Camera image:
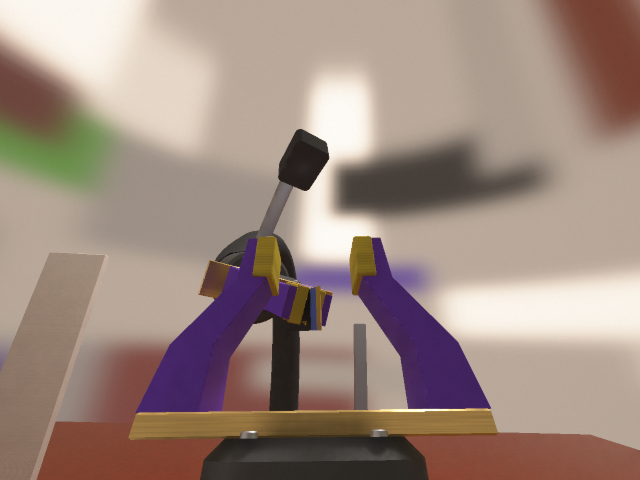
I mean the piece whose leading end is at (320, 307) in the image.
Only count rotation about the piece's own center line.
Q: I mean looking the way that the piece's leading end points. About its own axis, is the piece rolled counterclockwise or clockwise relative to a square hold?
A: clockwise
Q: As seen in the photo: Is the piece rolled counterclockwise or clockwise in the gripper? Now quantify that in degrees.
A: counterclockwise, 11°
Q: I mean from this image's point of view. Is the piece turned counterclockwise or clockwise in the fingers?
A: counterclockwise
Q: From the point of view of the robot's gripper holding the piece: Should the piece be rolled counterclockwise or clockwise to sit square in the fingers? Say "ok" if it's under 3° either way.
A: counterclockwise
